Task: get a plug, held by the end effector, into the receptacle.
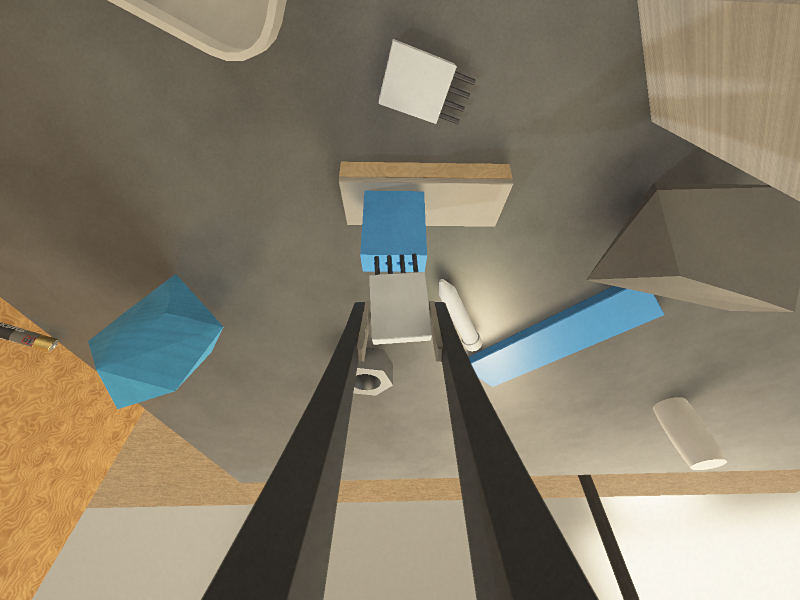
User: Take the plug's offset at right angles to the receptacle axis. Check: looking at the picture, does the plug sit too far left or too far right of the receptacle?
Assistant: Too far right

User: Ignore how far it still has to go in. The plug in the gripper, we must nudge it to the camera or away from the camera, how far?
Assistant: Away from the camera, 12 mm.

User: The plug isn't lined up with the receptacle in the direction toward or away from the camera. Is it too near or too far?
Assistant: Too near

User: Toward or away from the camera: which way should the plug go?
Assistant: Away from the camera

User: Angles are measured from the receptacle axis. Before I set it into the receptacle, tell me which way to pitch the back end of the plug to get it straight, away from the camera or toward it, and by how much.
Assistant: Toward the camera by 3.1°

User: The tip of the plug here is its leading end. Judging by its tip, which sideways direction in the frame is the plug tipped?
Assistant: Left
